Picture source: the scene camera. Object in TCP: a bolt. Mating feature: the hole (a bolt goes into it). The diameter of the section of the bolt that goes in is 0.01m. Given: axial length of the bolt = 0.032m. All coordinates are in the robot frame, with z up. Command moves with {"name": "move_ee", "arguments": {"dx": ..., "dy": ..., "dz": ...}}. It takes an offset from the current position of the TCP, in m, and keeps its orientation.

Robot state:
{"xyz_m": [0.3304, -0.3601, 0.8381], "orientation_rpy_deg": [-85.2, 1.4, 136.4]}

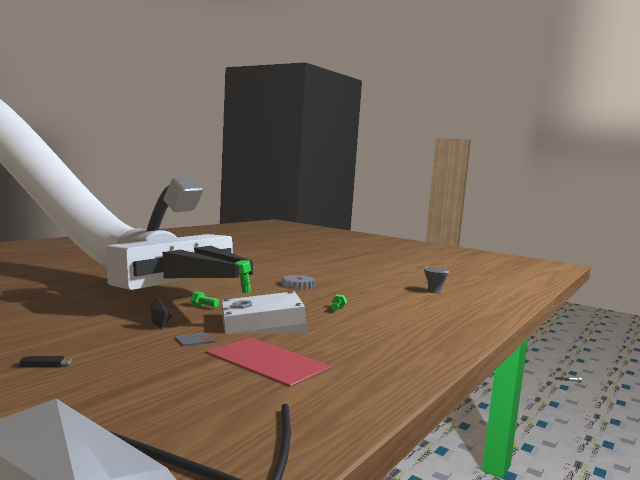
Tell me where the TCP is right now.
[0.3304, -0.3601, 0.8381]
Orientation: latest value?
[-85.2, 1.4, 136.4]
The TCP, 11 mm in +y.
{"name": "move_ee", "arguments": {"dx": 0.0000, "dy": 0.0110, "dz": 0.0000}}
